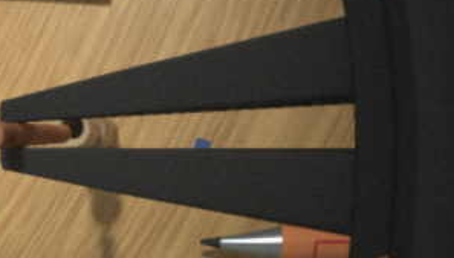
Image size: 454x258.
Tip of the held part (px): (62, 133)
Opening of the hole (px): (71, 127)
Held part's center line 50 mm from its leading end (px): (7, 135)
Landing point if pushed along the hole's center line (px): (70, 135)

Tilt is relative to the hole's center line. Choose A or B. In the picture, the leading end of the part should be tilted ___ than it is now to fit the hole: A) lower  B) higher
A

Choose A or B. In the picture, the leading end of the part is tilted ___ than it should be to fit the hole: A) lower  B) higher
B

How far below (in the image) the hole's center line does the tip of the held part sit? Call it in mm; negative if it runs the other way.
2.9

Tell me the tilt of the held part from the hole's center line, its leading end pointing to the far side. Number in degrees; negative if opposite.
0.9
